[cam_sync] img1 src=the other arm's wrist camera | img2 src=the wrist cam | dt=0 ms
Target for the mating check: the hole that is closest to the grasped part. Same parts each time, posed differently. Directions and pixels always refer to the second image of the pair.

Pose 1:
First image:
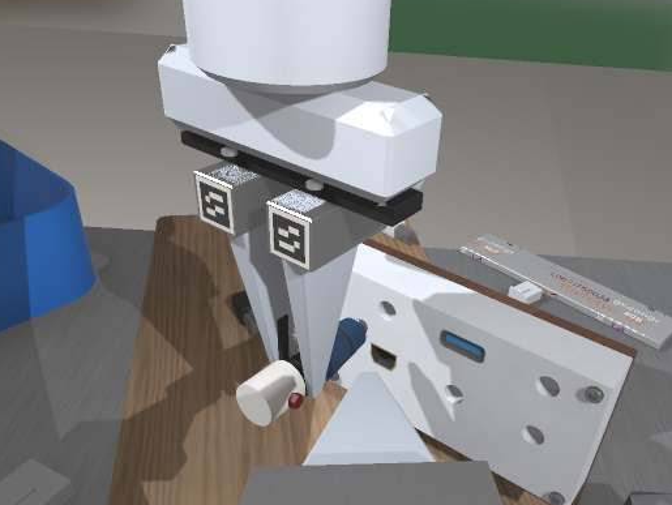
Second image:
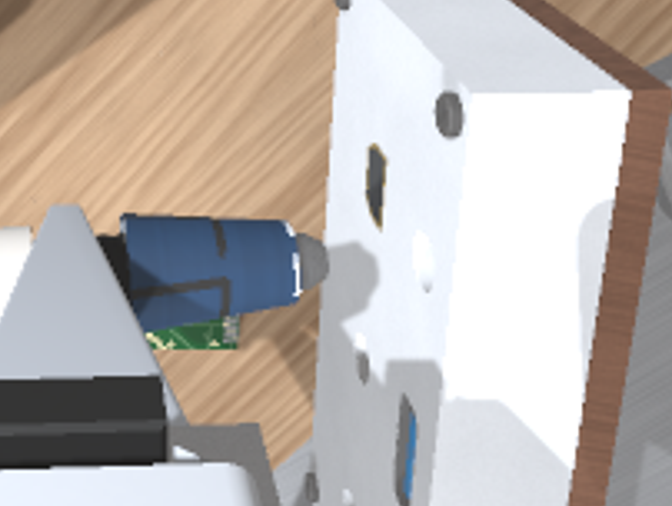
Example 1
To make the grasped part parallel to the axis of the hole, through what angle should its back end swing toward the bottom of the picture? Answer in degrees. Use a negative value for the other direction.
-2
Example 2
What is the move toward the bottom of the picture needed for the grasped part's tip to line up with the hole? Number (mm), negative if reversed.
1

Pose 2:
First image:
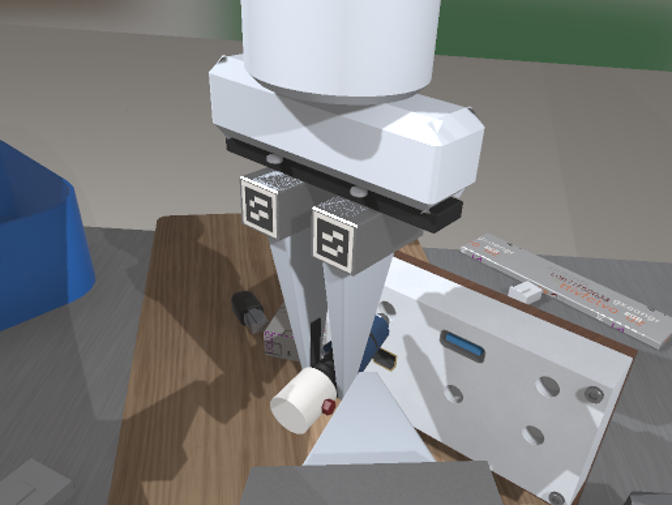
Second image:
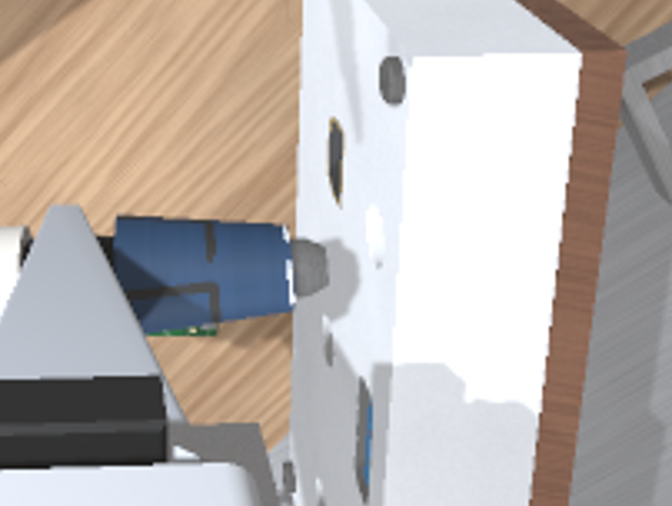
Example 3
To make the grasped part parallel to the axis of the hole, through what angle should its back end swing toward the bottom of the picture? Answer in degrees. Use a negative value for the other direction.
-1
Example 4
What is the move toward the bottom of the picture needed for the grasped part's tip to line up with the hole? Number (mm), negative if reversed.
-4
